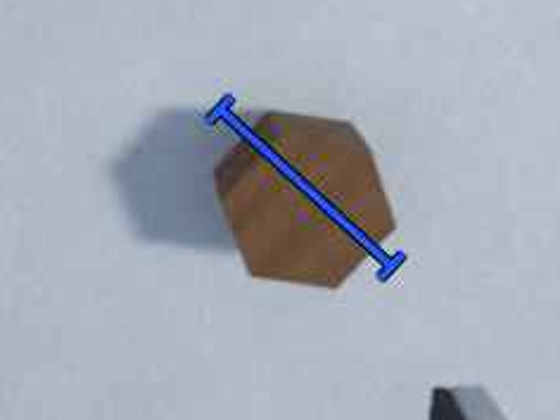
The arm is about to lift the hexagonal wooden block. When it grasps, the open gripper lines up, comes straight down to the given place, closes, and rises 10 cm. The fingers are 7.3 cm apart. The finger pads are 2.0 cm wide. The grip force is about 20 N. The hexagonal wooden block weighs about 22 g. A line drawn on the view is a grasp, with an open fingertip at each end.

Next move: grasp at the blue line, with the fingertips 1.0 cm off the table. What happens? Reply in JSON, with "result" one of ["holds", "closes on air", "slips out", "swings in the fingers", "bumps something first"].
{"result": "holds"}
